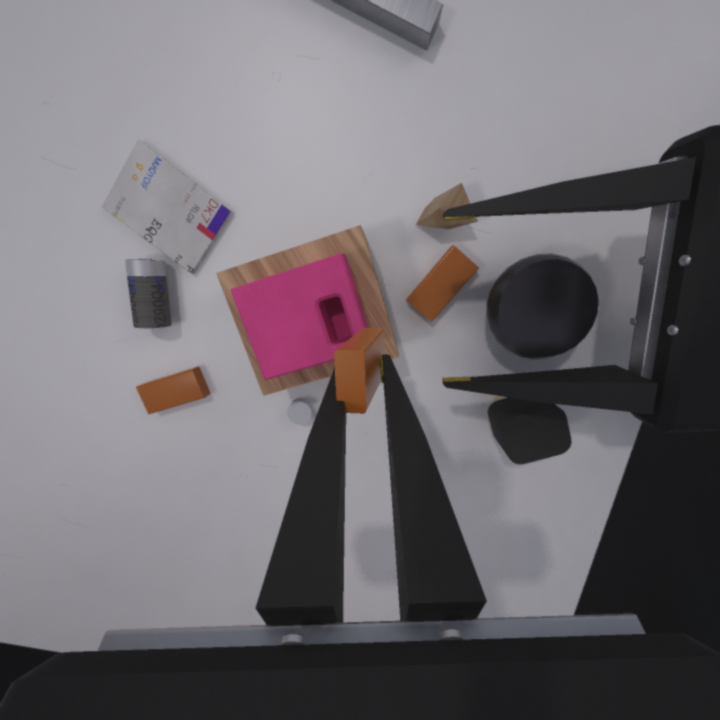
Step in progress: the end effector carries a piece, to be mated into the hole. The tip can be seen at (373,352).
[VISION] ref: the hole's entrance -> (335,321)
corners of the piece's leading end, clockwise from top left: (361,327), (384,327), (384,375), (362,375)
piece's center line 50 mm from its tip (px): (351,381)
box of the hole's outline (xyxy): [316, 295, 353, 346]
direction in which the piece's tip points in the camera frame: [0.19, -0.25, 0.95]
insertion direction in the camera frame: [0.05, -0.22, 0.97]
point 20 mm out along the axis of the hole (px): (330,325)
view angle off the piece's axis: 16.7°

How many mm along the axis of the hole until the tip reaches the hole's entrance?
Unclear from nearly end-on: probably 23 to 45 mm. A look from the side would help.
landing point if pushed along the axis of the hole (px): (374,342)

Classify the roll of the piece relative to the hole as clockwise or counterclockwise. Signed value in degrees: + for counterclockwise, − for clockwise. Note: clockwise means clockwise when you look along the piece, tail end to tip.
-15.6

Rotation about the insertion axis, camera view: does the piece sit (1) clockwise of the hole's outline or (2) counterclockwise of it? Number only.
1

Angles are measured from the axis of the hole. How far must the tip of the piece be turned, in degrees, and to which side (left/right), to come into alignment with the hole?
8.4 degrees, left

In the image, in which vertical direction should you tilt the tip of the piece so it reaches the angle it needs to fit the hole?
Down

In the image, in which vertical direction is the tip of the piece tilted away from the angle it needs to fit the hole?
Up

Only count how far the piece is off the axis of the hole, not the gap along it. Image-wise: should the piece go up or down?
Up

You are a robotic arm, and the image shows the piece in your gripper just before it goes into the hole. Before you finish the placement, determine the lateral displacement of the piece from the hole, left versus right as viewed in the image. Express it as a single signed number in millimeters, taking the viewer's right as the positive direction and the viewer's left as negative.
+23.5 mm

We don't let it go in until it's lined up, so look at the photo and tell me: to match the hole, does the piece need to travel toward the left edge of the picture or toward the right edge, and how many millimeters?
Toward the left edge, 23.5 mm
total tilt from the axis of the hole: 8.6°
